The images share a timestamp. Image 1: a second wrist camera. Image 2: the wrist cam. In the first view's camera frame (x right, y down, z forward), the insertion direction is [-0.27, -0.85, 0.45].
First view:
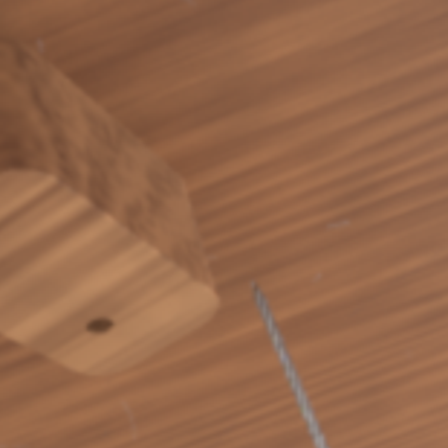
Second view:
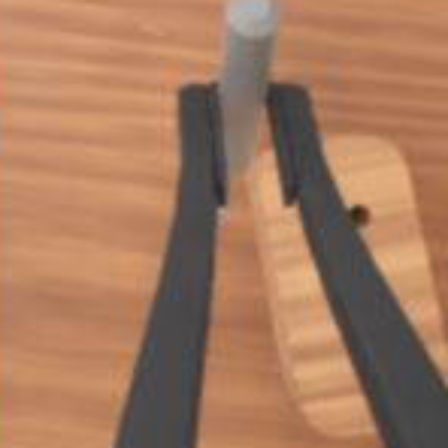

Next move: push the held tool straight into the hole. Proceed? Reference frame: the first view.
Not yet. Swing the held tool's back end 6.9° left and 20.2° toward the camera, pivoting on its tip. Shift the held tool 29 mm left and 9 mm away from the camera. Then guide it straight in.
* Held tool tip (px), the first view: (252, 280)
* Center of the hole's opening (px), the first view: (99, 326)
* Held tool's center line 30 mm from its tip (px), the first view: (317, 435)
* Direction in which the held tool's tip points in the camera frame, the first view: [-0.39, -0.92, 0.10]
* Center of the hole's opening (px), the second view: (359, 216)
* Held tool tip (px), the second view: (222, 217)
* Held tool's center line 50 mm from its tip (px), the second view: (235, 130)
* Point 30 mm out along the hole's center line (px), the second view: (390, 227)
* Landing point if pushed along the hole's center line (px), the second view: (220, 215)
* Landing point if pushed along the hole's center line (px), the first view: (245, 259)
